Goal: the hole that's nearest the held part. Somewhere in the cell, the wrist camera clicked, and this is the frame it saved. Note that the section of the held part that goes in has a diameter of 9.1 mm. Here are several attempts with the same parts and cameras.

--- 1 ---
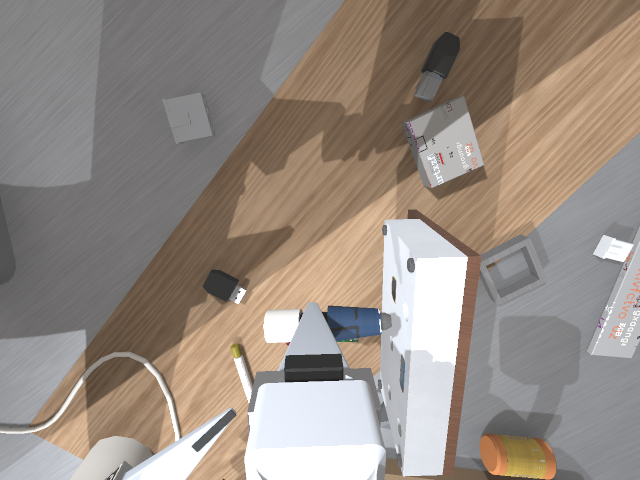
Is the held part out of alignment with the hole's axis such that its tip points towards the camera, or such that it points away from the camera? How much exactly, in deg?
Towards, 6 degrees
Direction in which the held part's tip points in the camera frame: [0.99, -0.07, -0.10]

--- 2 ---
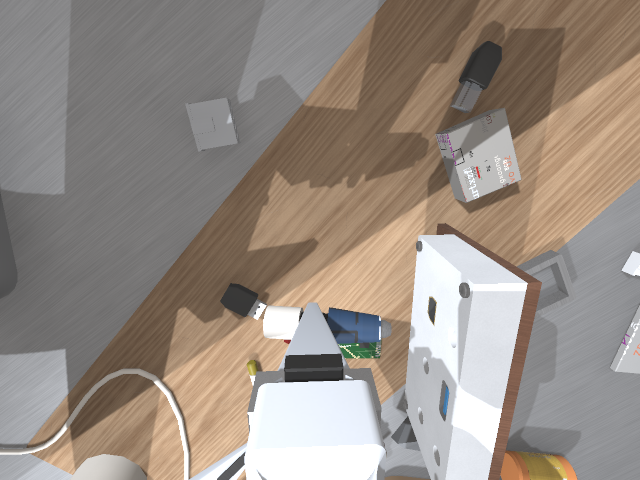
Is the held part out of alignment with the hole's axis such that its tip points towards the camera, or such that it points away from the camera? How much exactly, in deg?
Towards, 7 degrees
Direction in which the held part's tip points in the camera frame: [0.99, 0.03, -0.12]

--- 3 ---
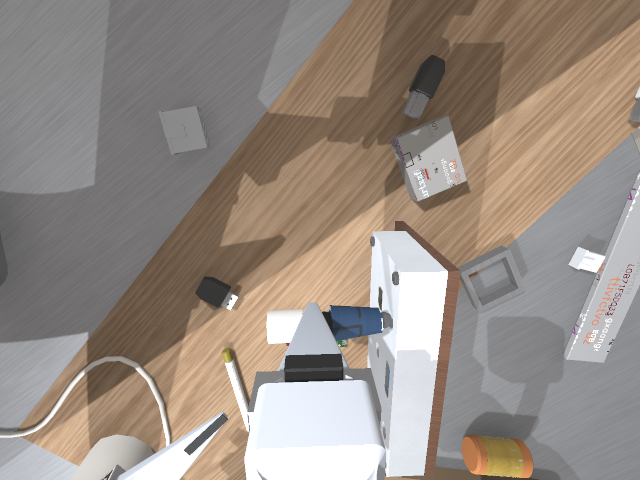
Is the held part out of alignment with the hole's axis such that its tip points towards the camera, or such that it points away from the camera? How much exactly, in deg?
Away, 2 degrees
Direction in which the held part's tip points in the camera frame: [1.00, -0.05, 0.06]

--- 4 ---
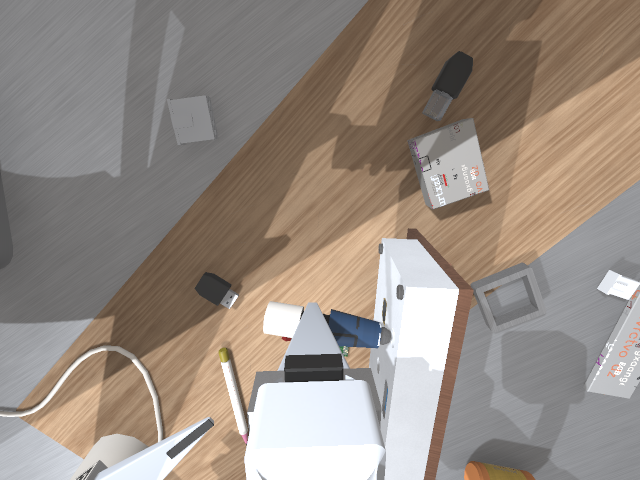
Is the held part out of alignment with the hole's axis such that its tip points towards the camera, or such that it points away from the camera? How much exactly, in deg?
Towards, 2 degrees
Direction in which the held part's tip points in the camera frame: [0.99, 0.14, -0.08]

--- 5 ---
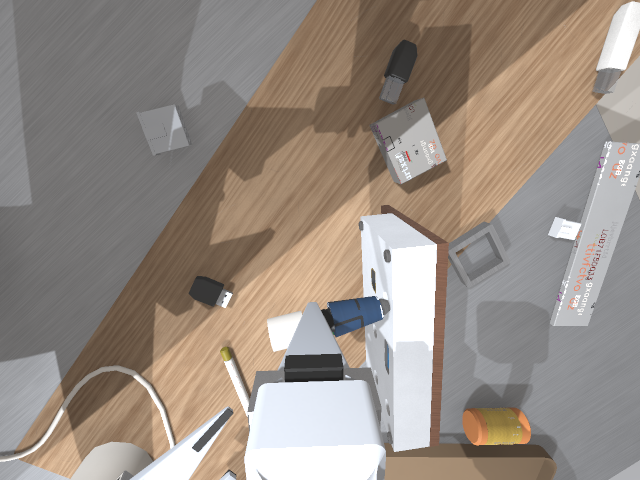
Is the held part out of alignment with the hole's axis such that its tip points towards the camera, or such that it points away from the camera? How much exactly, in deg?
Away, 2 degrees
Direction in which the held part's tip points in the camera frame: [0.97, -0.21, 0.13]
